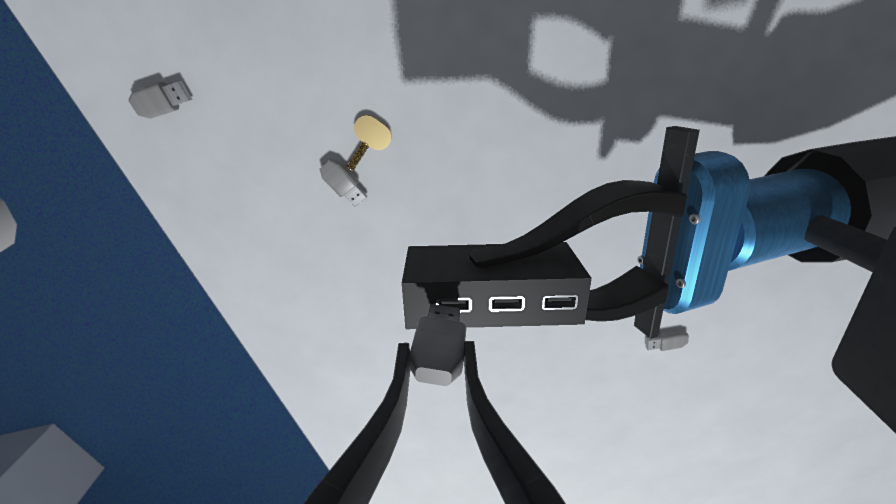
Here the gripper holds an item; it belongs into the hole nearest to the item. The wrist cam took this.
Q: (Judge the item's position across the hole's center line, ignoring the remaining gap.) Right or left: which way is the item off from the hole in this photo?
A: It's off to the left.
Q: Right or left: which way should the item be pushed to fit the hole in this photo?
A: It should be pushed to the right.
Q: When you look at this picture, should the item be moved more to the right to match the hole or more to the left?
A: right
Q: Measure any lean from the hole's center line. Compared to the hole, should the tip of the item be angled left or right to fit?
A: Left.
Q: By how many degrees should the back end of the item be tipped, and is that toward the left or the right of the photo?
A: 6°, toward the right.
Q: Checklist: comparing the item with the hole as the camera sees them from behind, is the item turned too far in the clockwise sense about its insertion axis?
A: Yes
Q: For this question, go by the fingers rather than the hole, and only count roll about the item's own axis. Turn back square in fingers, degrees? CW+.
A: -8°
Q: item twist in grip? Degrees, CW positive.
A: +8°
